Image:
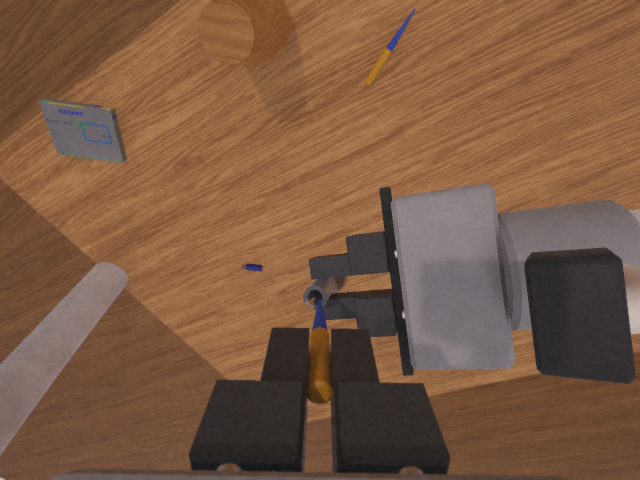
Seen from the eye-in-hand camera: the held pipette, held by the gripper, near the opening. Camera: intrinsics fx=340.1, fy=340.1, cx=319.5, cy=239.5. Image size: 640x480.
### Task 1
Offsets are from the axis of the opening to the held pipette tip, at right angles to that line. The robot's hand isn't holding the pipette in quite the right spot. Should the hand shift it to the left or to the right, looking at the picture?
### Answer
It should shift it to the left.
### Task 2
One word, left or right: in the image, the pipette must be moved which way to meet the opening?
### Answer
left
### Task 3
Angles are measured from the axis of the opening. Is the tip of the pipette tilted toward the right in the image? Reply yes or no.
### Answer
no
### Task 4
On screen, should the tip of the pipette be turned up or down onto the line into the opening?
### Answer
down
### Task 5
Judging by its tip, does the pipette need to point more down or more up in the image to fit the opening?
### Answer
down
